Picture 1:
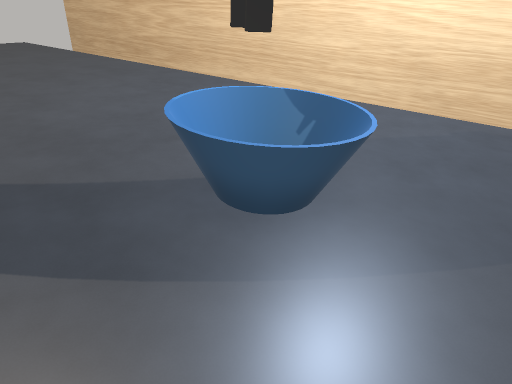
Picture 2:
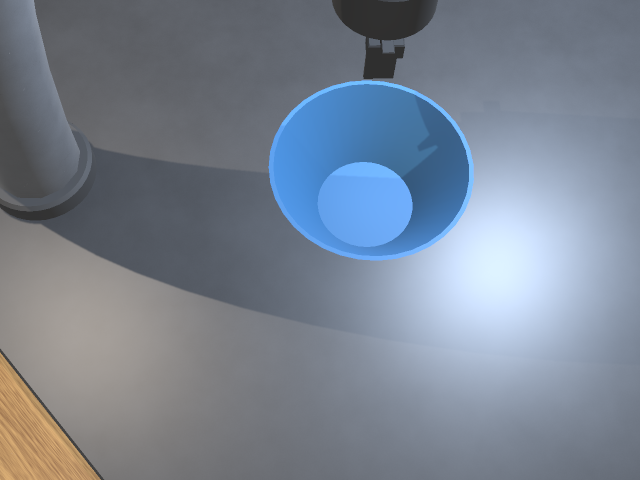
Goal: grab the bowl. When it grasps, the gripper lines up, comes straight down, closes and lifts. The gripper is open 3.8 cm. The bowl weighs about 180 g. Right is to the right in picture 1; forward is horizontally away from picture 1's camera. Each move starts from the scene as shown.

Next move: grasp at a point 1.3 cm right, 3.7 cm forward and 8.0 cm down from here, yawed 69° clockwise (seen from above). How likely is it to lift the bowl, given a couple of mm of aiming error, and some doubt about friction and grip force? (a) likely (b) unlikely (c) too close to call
b

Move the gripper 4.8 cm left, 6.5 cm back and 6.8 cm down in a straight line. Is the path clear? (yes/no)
no

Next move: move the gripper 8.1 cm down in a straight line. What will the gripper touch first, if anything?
Nothing
